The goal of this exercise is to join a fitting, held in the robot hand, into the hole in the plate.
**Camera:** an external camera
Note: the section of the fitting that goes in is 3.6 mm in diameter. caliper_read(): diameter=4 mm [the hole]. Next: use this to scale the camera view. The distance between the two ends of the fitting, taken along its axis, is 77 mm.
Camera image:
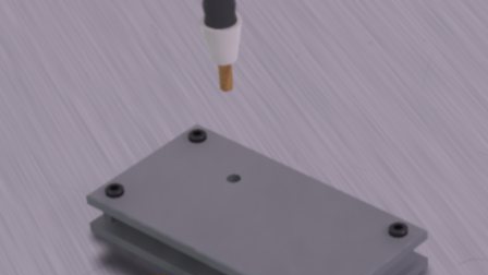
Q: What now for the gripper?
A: It's lined up and straight, so push it straight in.
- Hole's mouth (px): [233, 178]
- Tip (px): [226, 88]
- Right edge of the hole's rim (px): [240, 177]
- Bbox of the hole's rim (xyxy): [226, 174, 240, 182]
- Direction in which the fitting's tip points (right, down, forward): [0.03, 0.77, 0.63]
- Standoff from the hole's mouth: 29.1 mm
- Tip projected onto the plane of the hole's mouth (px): [234, 178]
